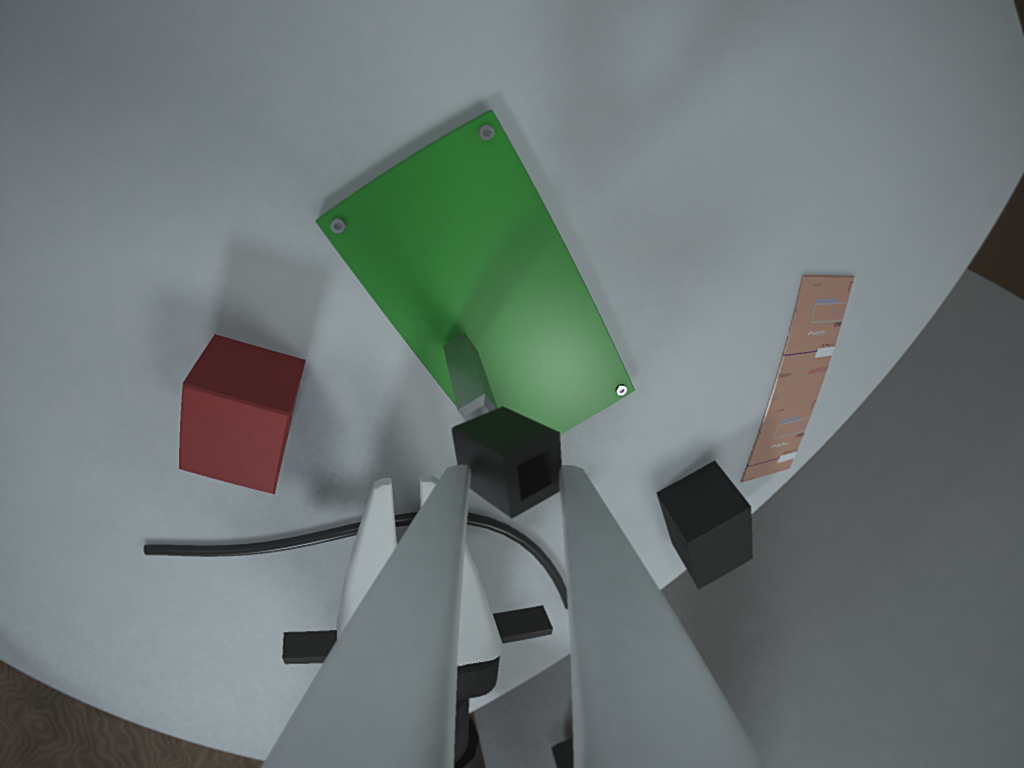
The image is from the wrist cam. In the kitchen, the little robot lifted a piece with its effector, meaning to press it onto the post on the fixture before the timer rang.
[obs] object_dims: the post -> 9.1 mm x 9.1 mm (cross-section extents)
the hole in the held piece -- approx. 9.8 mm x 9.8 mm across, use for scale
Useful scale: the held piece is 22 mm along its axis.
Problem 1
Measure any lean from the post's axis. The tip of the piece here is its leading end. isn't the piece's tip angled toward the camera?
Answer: no
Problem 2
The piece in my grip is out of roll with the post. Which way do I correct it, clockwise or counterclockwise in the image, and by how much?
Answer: Counterclockwise, by 28°.
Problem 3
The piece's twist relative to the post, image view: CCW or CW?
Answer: CW
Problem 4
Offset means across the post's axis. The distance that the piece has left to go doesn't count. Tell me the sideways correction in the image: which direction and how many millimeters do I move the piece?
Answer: Right, 1.7 mm
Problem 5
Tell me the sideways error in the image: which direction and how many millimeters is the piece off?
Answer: Left, 1.7 mm
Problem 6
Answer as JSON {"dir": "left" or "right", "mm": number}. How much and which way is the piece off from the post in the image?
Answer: {"dir": "left", "mm": 1.7}
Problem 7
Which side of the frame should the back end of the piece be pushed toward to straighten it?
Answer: Left
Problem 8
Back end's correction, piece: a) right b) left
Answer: b
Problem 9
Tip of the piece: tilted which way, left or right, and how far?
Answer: 27° to the left
